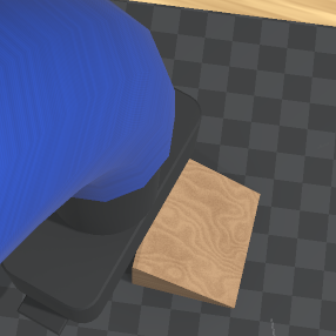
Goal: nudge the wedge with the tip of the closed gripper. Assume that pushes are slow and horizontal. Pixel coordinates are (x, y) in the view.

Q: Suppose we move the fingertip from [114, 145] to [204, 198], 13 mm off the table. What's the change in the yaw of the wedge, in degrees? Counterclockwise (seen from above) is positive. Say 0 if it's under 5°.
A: -27
